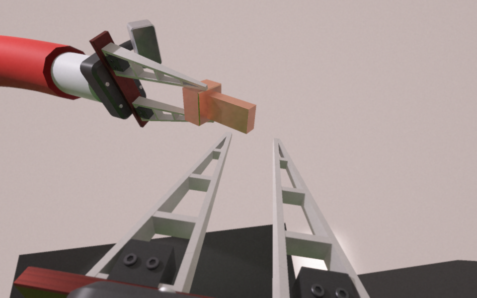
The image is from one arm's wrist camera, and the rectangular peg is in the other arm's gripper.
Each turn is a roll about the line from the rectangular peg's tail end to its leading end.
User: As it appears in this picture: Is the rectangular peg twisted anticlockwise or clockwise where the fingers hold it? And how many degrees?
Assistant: clockwise, 18 deg
